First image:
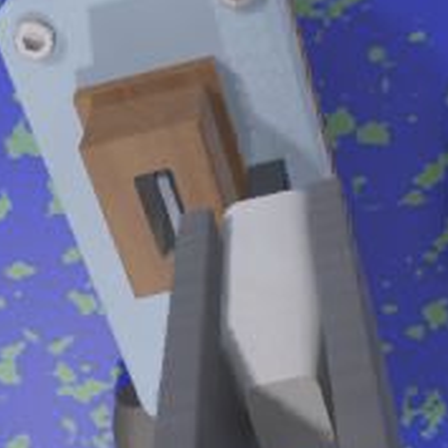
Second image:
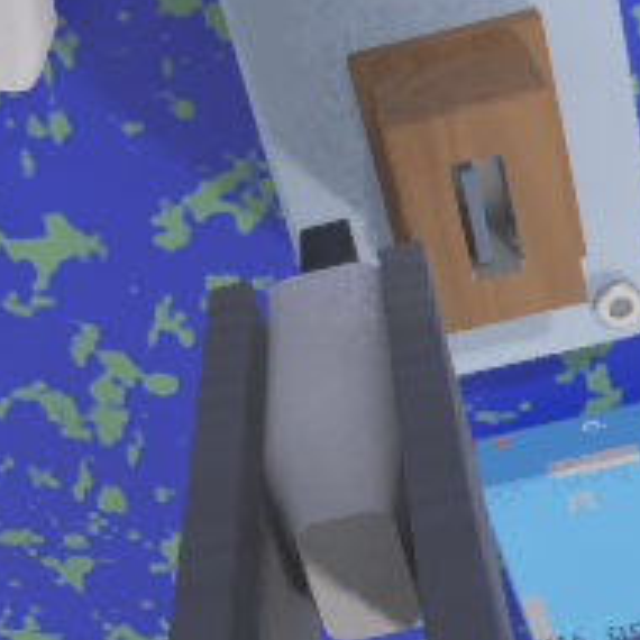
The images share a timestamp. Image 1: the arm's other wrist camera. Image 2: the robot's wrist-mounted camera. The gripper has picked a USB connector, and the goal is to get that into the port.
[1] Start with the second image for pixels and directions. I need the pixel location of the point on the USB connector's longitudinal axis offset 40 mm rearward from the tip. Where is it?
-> (358, 567)
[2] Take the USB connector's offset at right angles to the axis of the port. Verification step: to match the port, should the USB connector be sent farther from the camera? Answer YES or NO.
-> NO
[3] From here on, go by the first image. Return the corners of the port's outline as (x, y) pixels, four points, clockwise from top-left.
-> (131, 177), (170, 167), (198, 250), (161, 259)
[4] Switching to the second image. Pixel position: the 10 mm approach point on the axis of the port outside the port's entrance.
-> (502, 268)
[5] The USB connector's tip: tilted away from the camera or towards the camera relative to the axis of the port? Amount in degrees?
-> 0°
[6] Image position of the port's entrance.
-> (488, 219)
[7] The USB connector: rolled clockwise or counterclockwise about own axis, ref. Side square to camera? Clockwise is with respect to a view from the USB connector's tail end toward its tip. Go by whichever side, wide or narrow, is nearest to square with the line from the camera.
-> counterclockwise
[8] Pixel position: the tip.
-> (339, 279)
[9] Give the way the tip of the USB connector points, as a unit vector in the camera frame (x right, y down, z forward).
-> [-0.03, -0.45, 0.89]
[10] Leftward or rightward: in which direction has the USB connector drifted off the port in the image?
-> Leftward
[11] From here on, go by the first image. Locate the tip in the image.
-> (277, 203)
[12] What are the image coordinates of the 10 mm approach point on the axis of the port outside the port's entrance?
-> (160, 254)
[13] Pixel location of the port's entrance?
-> (165, 214)
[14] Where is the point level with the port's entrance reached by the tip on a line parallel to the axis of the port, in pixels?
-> (276, 186)
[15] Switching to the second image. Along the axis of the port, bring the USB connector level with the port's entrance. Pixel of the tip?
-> (338, 256)
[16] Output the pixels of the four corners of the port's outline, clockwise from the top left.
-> (447, 166), (501, 153), (526, 270), (475, 282)
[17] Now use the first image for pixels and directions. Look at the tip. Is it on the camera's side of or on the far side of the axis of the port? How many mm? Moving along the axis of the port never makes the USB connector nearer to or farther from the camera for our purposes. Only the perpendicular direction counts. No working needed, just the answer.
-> camera's side, 4.4 mm
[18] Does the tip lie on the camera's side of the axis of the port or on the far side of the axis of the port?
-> camera's side
